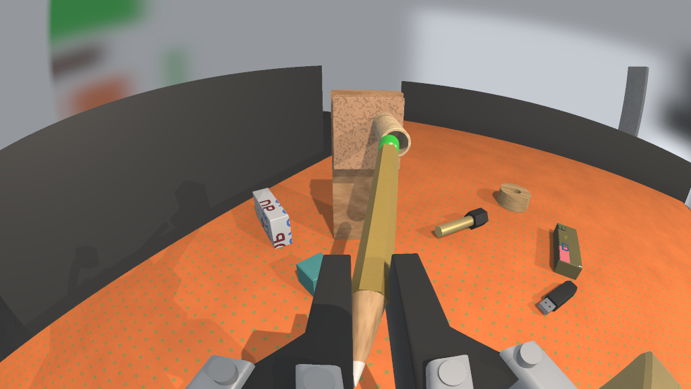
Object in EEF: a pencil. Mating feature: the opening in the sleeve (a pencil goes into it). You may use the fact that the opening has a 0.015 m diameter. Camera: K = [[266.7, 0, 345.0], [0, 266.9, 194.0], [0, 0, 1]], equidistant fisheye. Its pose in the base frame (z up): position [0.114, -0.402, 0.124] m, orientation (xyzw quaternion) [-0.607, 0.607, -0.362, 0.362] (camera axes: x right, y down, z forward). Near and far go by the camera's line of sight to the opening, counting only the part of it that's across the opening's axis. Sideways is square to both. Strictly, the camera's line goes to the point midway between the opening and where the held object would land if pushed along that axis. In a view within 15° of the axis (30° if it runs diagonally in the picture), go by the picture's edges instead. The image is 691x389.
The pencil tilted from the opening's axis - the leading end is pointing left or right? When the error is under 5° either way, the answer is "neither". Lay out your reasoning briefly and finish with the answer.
Leading end at (389, 143)
50 mm back along its center line: (383, 197)
If it were straight, that would be at (410, 185)
The difference has a component of 29.9 px left
At about 2.74 px/mm, that's 29.9 / 2.74 = 10.9 mm
Its rear end leans asin(10.9 / 50) = 13° that way, so its leading end points right
So: Right
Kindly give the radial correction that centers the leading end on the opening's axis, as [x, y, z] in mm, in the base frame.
[0.0, -5.7, -3.5]
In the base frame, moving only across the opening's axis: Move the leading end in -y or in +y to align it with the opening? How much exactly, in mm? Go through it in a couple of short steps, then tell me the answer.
Move right ≈ 3.1 mm, along [0.00, -0.86, 0.51]
Move away from the camera ≈ 5.9 mm, along [0.00, -0.51, -0.86]
y: 3.1 × -0.86 + 5.9 × -0.51 = -5.7 mm
So: -y, 5.7 mm
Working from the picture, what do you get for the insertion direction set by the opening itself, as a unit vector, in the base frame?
[1.00, 0.00, 0.00]
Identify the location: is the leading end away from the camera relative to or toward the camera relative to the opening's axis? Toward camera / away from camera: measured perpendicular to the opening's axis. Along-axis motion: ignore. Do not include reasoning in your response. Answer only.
Toward
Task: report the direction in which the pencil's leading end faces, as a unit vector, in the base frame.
[0.98, -0.18, 0.12]
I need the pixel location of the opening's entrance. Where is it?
(395, 143)
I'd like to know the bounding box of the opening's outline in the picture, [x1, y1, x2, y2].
[383, 130, 408, 155]
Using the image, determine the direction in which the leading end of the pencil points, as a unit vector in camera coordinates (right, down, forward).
[0.18, -0.57, 0.80]
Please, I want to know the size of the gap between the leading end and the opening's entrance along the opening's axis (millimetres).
11.3 mm
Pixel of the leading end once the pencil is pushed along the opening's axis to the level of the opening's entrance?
(386, 137)
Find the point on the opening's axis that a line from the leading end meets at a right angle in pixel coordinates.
(399, 149)
